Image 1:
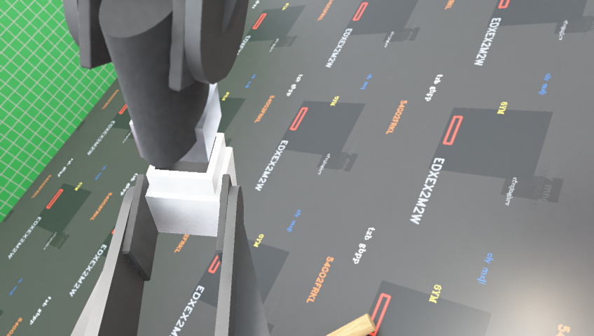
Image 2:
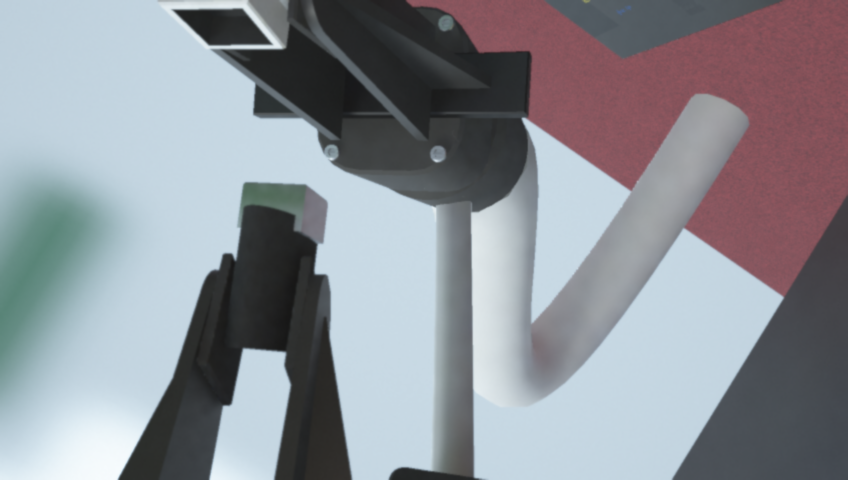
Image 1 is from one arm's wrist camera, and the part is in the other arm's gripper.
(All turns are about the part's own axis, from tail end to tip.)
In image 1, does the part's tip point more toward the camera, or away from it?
Away

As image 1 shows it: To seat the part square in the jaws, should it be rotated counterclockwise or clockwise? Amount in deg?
11° clockwise
